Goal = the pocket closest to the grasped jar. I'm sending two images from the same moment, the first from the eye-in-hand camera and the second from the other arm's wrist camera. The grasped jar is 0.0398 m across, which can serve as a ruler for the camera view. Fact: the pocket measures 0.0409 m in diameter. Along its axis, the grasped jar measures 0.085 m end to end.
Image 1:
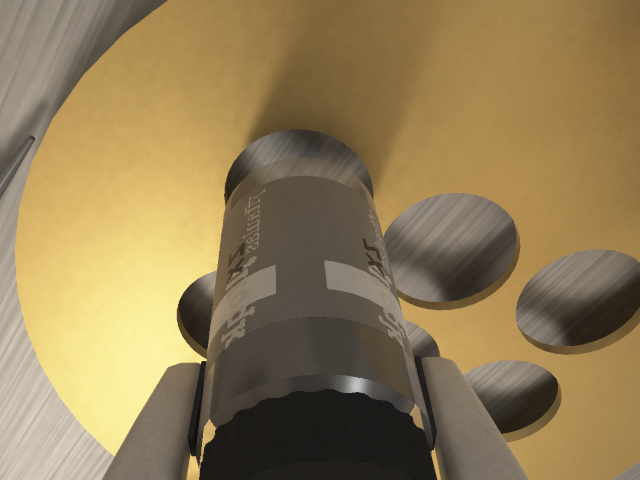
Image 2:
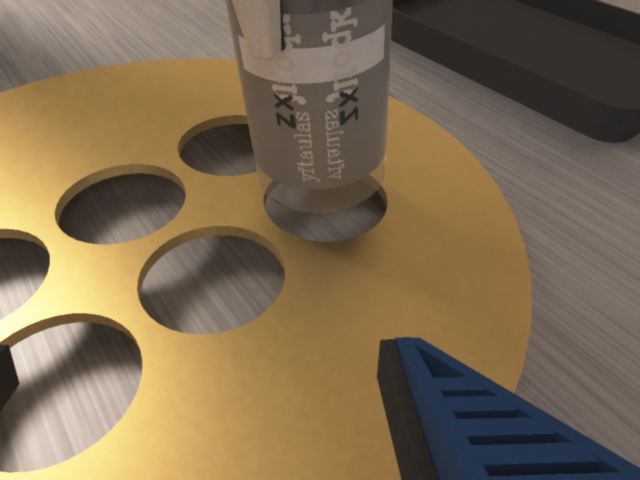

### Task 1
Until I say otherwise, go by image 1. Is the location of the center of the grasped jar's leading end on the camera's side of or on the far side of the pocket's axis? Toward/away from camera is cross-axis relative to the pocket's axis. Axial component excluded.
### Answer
Far side

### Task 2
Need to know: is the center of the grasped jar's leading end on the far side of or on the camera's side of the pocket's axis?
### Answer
Far side
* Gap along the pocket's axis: 9.9 mm

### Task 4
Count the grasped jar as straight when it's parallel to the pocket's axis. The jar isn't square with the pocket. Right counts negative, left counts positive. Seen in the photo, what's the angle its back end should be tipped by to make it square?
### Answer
3.8°

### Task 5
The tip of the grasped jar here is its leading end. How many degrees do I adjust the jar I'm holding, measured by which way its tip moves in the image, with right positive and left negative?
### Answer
3.8°
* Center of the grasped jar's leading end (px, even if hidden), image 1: x=300, y=221
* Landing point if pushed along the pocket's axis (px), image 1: x=301, y=203
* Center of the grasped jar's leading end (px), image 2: x=322, y=174
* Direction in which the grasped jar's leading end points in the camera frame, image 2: [0.06, 0.69, 0.72]
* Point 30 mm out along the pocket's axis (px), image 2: x=327, y=117
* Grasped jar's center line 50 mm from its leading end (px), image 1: x=309, y=363
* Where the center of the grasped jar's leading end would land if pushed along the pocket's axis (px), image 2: x=321, y=198
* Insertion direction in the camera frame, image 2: [-0.01, 0.72, 0.69]

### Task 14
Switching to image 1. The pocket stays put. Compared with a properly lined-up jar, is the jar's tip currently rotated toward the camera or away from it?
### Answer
The tip is rotated 2.9° toward the camera.

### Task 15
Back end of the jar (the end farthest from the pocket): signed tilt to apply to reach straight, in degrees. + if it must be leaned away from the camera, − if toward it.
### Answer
-2.9°
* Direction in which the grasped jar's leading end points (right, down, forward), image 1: [-0.06, -0.58, 0.81]
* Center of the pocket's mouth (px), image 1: x=298, y=199
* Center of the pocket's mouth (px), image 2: x=325, y=198

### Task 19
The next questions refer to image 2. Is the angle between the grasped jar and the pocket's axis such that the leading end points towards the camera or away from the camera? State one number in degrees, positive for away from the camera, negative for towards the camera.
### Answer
2.3

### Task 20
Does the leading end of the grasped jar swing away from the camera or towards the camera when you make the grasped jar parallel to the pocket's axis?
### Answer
Towards
